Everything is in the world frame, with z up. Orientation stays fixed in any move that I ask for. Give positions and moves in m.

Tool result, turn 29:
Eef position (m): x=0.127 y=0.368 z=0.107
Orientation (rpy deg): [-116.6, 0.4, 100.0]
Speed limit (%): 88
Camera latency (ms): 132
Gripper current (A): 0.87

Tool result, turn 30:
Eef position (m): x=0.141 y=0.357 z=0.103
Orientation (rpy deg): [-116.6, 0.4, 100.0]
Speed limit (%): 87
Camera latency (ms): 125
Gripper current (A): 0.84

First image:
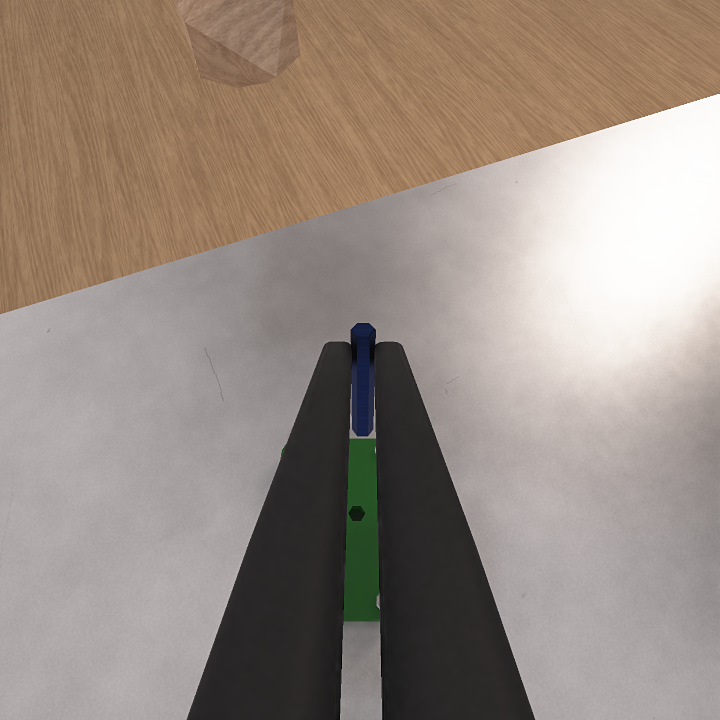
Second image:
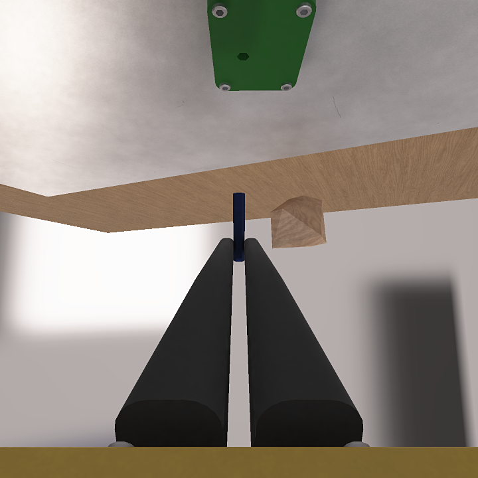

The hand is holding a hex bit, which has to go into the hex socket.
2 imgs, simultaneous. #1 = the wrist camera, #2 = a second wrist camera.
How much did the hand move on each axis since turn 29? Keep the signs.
x=0.014 y=-0.011 z=-0.004
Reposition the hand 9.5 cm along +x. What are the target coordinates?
x=0.236 y=0.357 z=0.103
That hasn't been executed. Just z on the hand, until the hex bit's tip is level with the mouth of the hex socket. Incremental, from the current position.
x=0.000 y=0.000 z=-0.071
